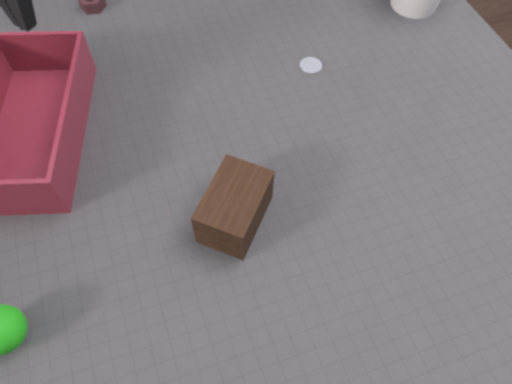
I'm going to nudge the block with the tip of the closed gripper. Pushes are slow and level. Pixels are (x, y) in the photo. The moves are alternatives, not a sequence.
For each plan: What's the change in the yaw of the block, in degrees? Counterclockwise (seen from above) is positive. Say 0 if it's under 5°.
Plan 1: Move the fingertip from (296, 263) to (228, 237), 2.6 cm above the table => -25
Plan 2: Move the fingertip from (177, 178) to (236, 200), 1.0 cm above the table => -30
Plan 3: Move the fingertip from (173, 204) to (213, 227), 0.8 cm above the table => 28
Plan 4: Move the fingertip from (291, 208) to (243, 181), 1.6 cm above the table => 43
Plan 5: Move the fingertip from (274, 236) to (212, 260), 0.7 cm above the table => -35
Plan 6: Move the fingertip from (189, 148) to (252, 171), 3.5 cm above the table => -34
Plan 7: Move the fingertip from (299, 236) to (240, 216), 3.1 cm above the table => -19
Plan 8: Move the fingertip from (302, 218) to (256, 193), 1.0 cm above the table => 30
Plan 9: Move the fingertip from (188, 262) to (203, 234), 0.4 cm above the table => -9
